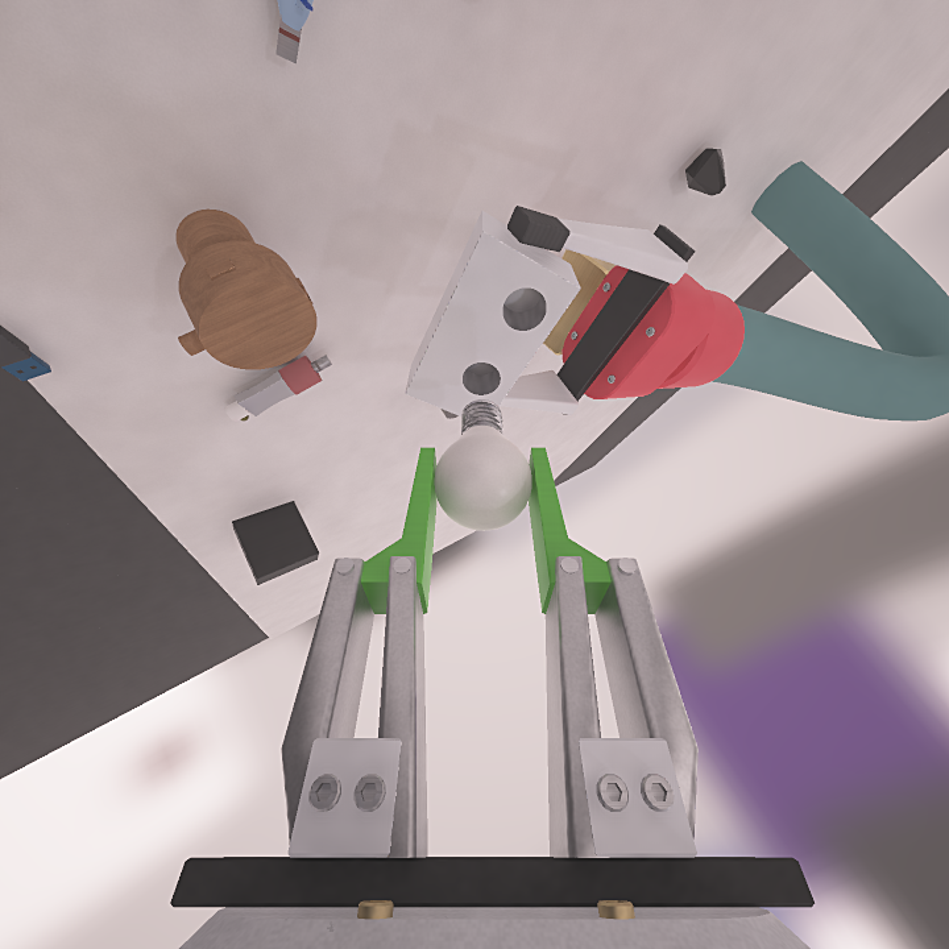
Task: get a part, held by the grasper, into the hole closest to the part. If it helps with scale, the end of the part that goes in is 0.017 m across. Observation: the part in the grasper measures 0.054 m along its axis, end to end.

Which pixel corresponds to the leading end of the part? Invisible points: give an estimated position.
[481, 414]
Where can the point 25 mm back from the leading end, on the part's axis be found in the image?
[482, 456]
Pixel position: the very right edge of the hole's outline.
[500, 379]
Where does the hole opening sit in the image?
[481, 379]
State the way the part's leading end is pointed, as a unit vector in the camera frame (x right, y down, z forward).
[0.00, -0.73, 0.68]
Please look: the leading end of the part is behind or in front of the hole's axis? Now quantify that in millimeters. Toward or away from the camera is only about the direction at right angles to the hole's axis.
0.1 mm behind
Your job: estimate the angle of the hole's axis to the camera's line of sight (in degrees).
34
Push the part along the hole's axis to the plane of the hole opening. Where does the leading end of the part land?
[481, 379]
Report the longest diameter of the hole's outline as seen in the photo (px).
38
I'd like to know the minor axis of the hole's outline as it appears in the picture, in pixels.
33
